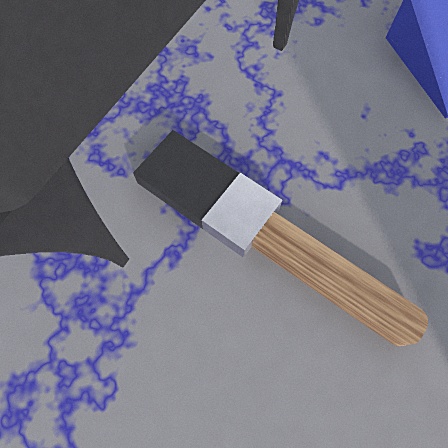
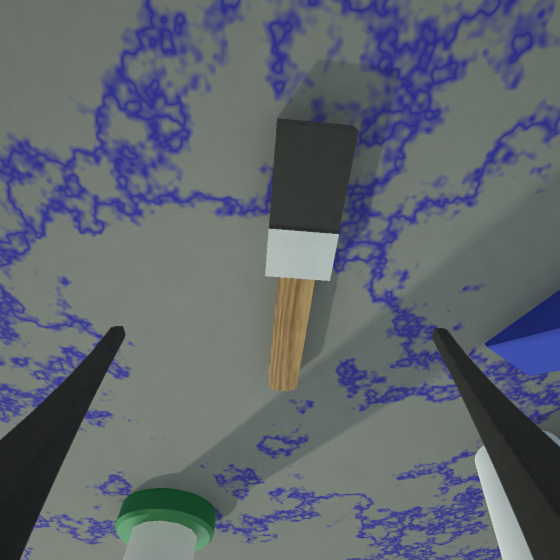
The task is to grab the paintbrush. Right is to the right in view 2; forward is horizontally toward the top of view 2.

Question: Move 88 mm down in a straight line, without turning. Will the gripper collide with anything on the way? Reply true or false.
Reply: true
